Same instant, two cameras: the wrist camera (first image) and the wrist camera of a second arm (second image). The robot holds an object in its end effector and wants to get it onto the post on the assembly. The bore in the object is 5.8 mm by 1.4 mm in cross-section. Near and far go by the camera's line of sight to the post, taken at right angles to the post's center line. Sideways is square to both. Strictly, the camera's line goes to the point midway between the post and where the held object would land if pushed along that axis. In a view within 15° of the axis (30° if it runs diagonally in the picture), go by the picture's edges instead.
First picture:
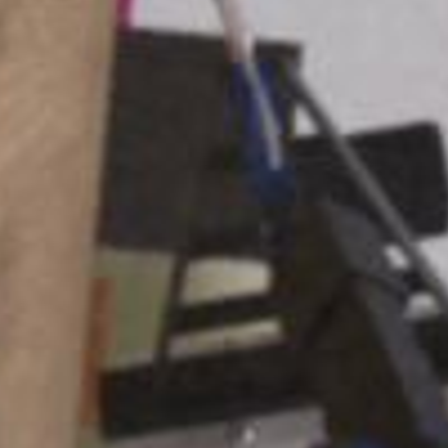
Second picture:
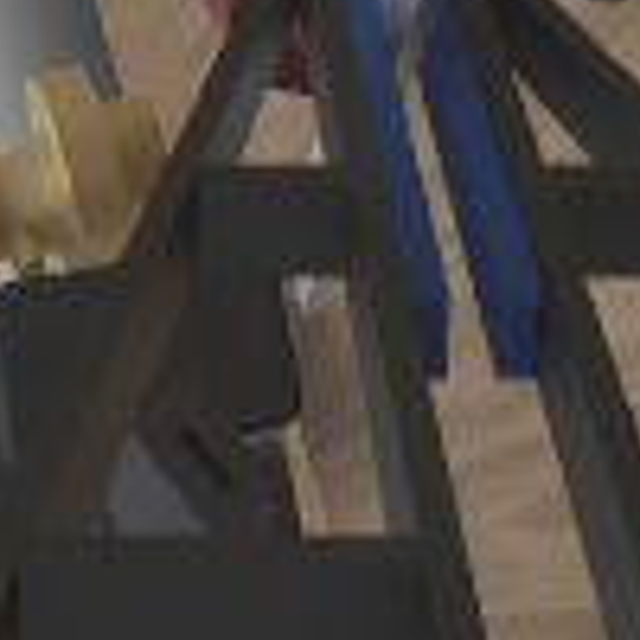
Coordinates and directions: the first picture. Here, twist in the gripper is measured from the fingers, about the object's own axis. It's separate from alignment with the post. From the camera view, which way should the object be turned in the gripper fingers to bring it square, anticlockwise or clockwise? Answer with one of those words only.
anticlockwise

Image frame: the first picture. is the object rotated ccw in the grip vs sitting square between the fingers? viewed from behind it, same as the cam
no

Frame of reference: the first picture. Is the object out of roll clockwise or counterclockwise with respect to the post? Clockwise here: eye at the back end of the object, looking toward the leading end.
clockwise

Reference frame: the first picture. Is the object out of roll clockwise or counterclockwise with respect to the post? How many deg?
33° clockwise

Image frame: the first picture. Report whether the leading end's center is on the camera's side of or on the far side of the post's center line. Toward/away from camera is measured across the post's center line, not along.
camera's side

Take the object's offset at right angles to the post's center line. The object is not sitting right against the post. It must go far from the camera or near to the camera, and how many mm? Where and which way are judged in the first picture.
Far from the camera, by 4.2 mm.

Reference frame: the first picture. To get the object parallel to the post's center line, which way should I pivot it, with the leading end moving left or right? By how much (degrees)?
1° right

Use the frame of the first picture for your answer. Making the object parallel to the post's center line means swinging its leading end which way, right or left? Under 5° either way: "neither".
neither

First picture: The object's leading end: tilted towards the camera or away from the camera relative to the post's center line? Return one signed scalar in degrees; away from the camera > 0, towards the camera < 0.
1
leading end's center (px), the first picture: (319, 254)
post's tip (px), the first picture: (274, 149)
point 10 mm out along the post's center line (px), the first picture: (282, 171)
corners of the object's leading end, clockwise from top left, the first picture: (316, 193), (375, 223), (322, 313), (264, 285)
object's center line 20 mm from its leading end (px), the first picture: (347, 324)
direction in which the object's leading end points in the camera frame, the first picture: [-0.06, -0.28, 0.96]
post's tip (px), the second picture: (303, 268)
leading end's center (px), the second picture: (205, 459)
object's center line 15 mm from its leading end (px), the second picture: (185, 509)
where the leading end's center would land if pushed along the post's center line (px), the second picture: (292, 201)
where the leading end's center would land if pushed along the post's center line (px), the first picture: (272, 120)
